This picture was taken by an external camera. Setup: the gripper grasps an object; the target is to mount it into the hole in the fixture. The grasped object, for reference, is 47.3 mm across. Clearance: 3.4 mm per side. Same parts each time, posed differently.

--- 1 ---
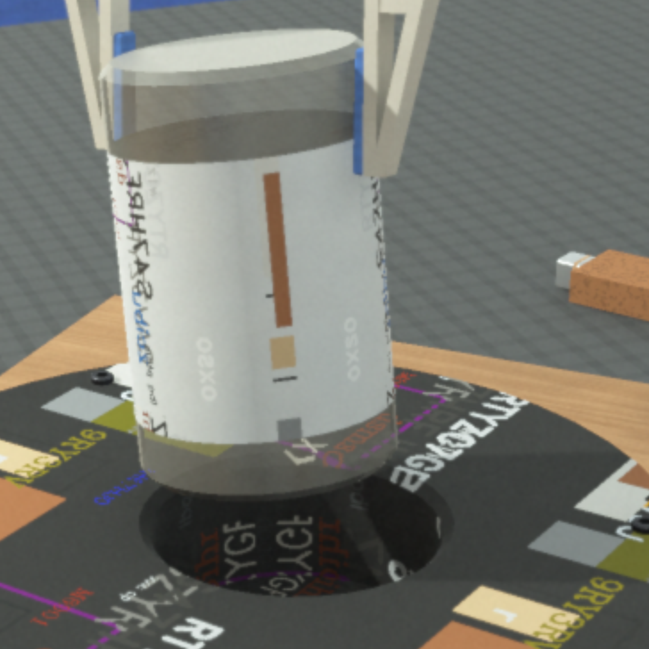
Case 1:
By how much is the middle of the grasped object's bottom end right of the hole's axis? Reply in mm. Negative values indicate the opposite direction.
-4.7
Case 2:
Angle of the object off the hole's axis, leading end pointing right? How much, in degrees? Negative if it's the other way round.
4
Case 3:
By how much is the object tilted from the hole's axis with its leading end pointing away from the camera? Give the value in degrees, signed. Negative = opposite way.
-7

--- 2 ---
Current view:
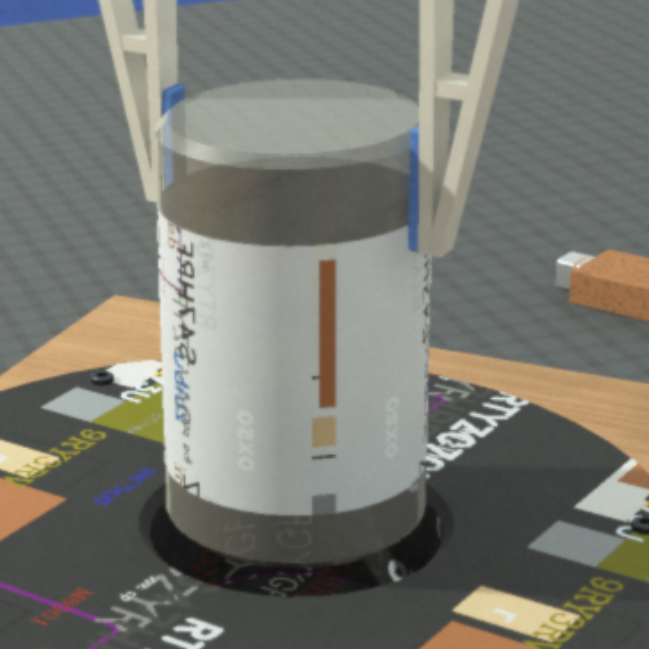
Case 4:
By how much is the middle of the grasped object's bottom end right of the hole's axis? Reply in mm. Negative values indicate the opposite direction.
0.0
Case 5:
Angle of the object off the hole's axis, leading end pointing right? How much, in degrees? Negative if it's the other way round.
0
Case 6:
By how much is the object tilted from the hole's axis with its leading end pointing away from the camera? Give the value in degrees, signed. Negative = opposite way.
0

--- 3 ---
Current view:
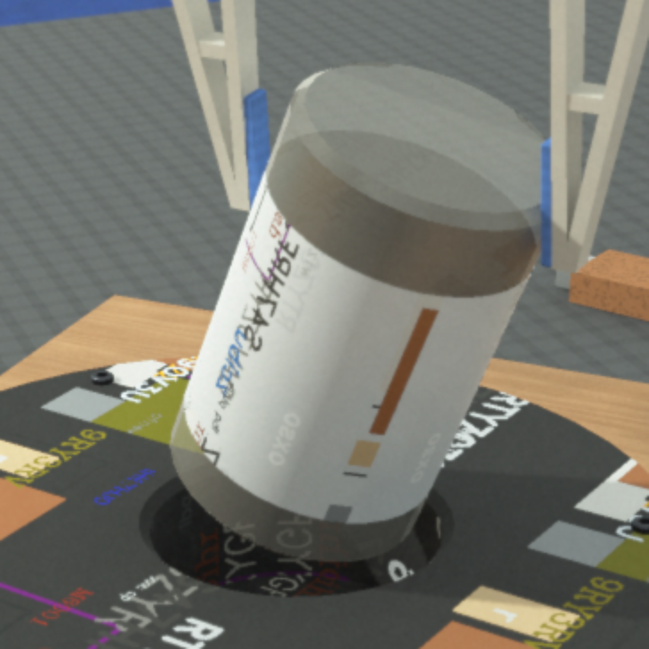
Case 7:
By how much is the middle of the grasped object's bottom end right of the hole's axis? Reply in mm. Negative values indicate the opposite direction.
-0.7
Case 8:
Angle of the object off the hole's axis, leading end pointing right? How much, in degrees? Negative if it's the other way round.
-18
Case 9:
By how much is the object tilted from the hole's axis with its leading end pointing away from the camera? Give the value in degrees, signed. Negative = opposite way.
13

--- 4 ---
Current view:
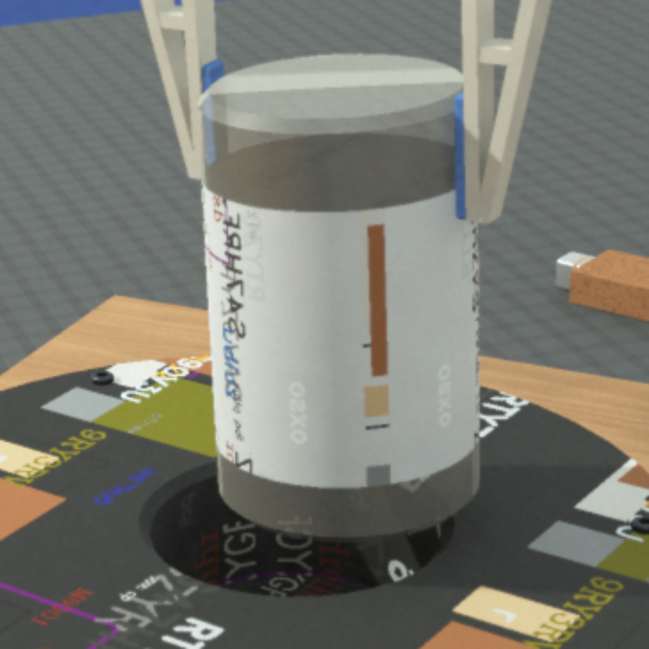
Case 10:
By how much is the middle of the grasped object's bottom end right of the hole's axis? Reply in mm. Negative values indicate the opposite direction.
9.7
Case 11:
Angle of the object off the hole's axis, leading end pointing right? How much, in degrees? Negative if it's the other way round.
2
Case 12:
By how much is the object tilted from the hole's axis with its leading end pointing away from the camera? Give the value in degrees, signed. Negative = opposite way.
-2

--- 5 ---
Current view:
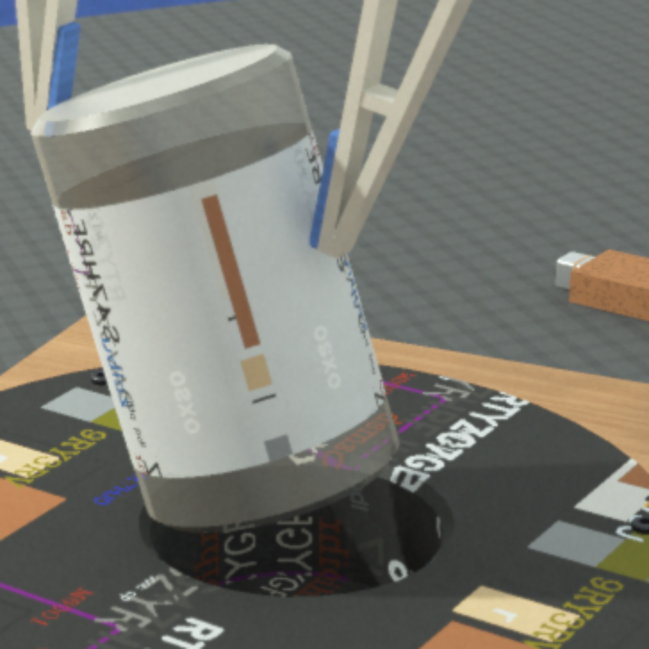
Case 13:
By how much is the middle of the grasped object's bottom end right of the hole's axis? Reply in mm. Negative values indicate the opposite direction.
-3.7
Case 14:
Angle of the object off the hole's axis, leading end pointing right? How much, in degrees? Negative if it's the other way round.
15
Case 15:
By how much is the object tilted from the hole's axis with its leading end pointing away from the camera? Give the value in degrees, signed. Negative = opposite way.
-8

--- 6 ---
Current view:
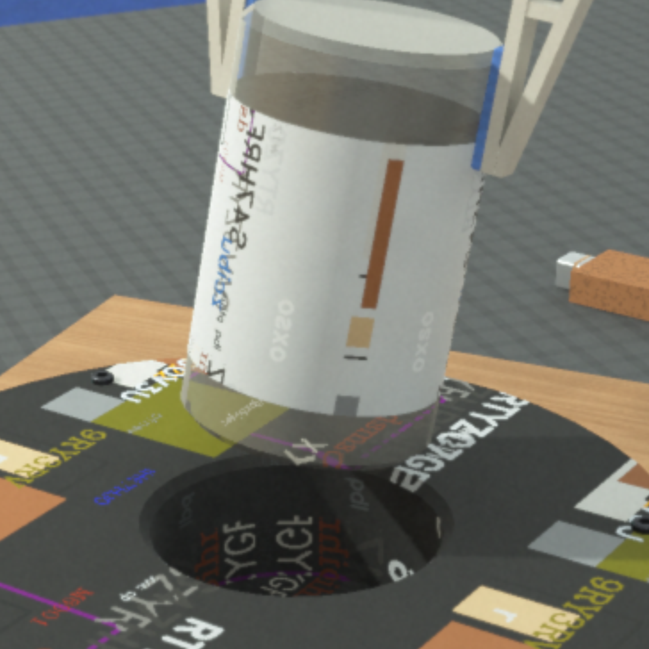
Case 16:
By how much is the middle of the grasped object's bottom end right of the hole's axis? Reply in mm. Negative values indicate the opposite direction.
1.8
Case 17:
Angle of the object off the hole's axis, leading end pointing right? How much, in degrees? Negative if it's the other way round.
-10
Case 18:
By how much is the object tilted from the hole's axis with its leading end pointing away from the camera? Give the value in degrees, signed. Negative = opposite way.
-3

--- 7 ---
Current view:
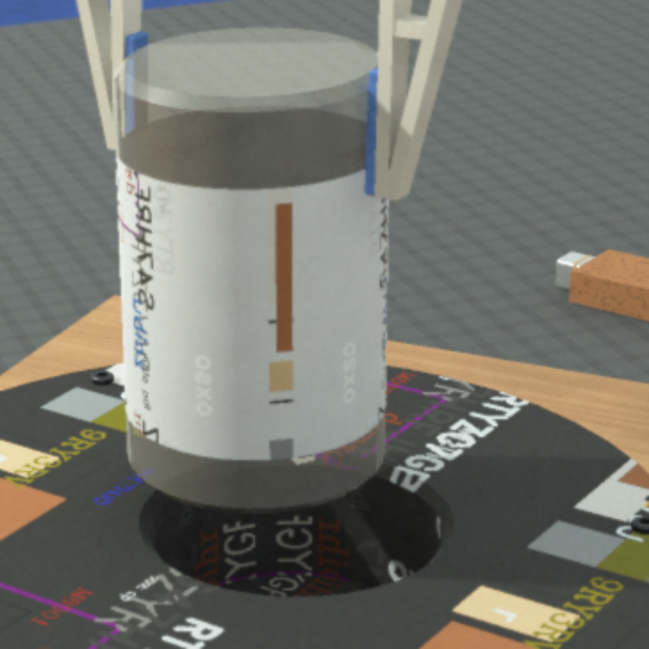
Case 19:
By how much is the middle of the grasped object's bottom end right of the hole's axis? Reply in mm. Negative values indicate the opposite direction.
-7.2
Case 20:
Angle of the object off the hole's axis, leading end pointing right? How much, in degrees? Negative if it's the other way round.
0
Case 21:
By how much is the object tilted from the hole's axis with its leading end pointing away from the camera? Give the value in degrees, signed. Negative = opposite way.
0

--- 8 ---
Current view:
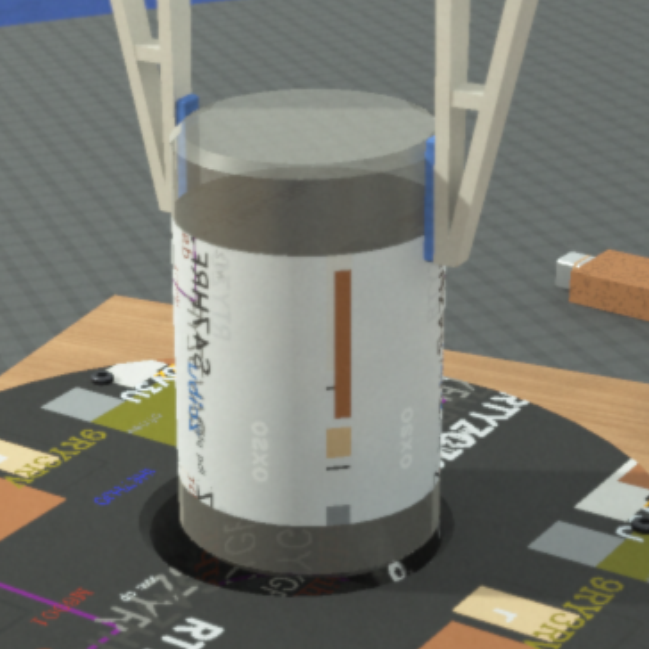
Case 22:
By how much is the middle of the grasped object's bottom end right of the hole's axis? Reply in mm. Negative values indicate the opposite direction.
2.4
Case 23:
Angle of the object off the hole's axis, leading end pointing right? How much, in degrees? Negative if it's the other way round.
0
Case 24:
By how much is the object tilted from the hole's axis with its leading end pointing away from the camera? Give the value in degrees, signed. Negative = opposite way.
0
